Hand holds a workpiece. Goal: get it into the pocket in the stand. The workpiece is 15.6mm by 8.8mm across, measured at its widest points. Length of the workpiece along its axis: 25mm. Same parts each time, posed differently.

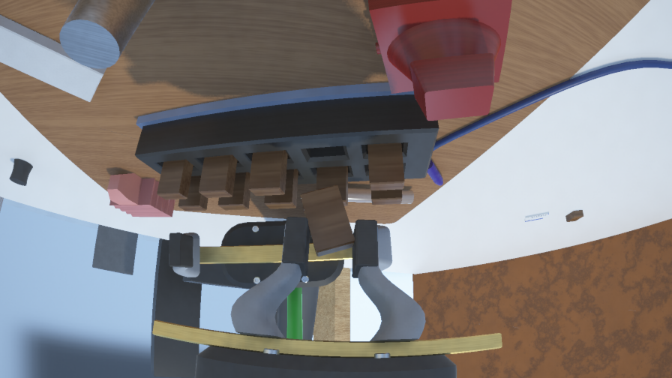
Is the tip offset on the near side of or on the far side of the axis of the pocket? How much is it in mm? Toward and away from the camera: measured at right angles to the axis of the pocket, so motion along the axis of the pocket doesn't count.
11.8 mm to the near side

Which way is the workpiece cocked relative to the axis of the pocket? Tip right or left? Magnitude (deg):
16.3° left

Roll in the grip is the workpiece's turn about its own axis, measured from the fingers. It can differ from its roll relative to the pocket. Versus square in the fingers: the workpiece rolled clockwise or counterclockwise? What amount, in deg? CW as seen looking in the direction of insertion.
0.4° counterclockwise
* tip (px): [319, 193]
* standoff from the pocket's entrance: 24.2 mm

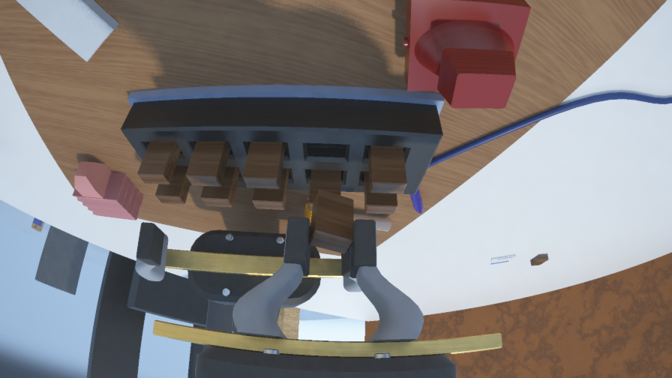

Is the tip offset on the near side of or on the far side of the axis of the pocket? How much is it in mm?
2.2 mm to the far side

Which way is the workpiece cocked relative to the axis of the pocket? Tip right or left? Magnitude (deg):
1.0° right

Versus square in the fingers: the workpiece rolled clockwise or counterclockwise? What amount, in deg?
18.3° clockwise
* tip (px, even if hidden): [333, 200]
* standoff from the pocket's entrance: 23.9 mm

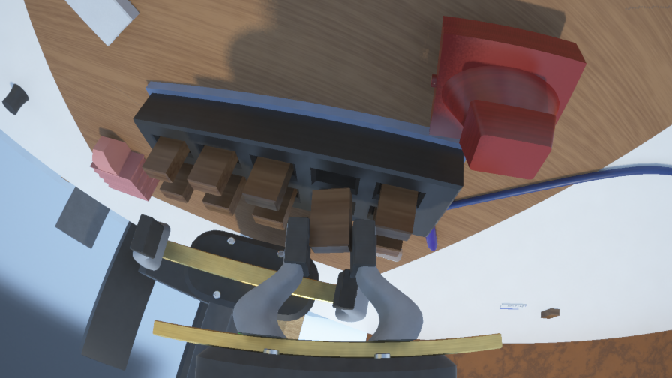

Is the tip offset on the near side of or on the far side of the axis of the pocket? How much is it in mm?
1.7 mm to the near side

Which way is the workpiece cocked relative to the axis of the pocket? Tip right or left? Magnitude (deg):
11.9° left

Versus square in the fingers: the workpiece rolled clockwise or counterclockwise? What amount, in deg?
11.2° counterclockwise
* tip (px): [332, 193]
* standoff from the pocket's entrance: 6.5 mm

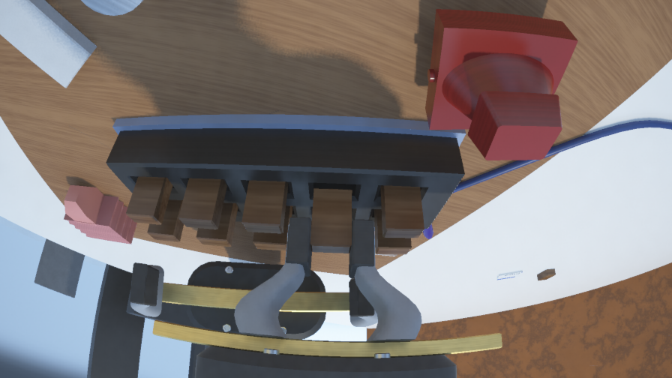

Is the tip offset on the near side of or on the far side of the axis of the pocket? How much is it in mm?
0.5 mm to the far side

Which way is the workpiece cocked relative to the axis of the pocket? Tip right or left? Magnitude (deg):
0.0°

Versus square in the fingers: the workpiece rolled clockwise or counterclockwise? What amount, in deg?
0.0°
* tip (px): [332, 193]
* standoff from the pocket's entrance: 0.2 mm

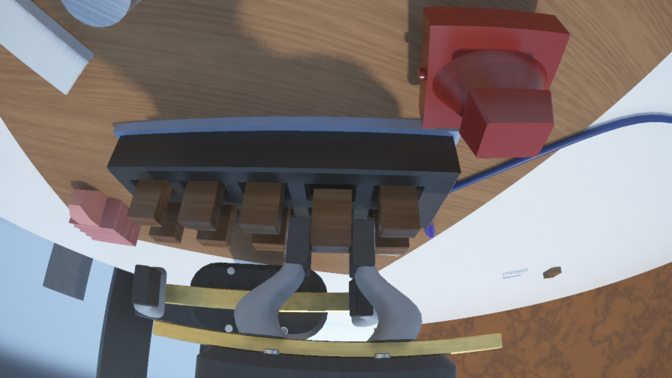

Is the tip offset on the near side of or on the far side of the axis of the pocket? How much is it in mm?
0.2 mm to the near side

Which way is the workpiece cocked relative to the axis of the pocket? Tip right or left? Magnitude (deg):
0.0°

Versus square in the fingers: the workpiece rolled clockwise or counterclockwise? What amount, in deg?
1.6° counterclockwise
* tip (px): [332, 193]
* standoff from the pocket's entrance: 0.2 mm

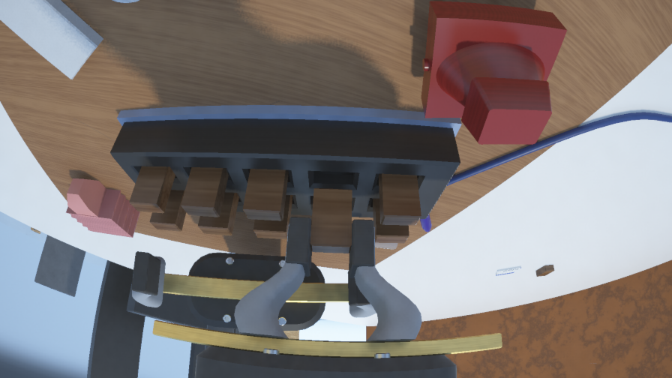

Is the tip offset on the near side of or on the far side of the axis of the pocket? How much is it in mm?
0.0 mm

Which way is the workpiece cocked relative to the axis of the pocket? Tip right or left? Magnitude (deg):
0.0°

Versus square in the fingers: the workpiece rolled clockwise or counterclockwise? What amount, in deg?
0.0°
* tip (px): [332, 193]
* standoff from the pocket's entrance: 6.1 mm

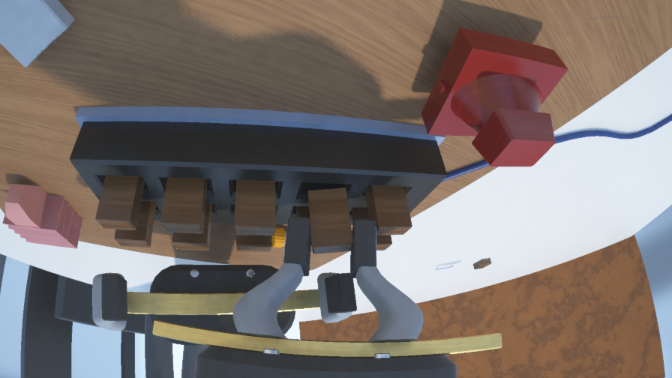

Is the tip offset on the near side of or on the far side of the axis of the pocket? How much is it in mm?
1.0 mm to the far side

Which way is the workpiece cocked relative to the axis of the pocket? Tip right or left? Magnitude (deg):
0.2° left

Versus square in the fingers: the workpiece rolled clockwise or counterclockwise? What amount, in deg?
0.1° counterclockwise
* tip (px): [326, 193]
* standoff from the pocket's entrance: 0.3 mm
